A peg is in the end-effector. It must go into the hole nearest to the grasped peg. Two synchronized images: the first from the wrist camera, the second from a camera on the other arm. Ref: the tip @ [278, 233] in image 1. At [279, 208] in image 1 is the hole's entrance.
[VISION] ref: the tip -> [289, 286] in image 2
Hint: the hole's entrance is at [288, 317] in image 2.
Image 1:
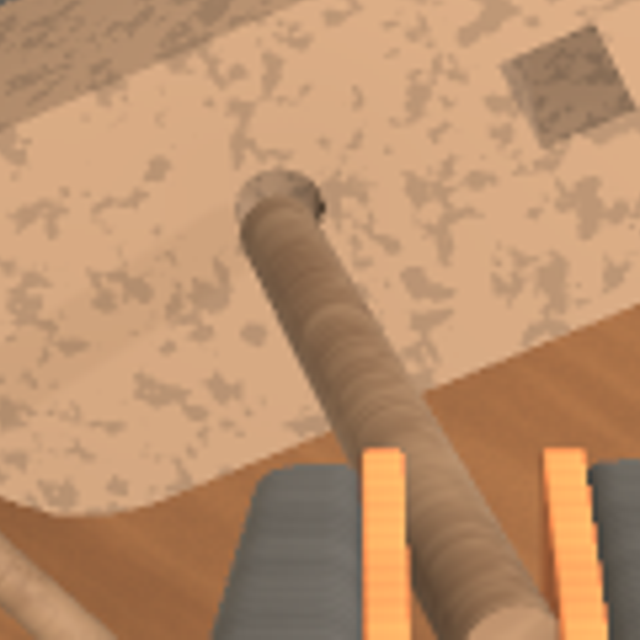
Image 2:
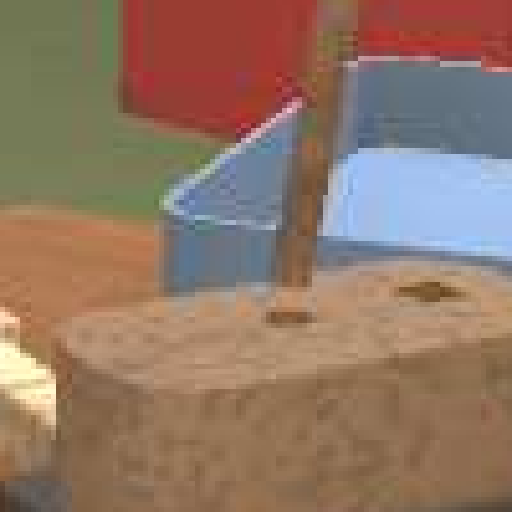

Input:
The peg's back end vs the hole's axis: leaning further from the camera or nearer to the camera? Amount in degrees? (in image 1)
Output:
Nearer, 15°
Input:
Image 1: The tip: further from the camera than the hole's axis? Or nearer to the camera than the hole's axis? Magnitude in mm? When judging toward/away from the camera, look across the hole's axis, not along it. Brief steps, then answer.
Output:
Image 1: tip at [278, 233], hole at [279, 208]
Image 2: tip at [289, 286], hole at [288, 317]
Let g be the gap along the axis, d the offset away from image 1's camera, and s the offset to the right in image 1
s ≈ 0.0 mm
In image 1 it looks 1.7 mm out along the axis: 0.52 g + 0.85 d = 1.7
In image 2 it looks 3.9 mm out along the axis: 0.95 g - 0.31 d + 0.04 s = 3.9
Solving: g = 4.0 mm, d = -0.4 mm
Final answer: Nearer, 0.4 mm
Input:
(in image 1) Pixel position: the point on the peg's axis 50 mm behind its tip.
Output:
[435, 518]
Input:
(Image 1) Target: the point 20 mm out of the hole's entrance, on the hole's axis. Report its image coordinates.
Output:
[274, 375]
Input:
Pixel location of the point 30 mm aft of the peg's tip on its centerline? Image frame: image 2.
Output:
[329, 54]
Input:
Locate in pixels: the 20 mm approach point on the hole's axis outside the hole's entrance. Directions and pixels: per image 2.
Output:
[293, 165]
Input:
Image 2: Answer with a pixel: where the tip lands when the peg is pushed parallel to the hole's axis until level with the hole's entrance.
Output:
[288, 316]
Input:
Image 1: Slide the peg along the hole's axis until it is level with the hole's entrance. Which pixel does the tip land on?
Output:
[279, 202]
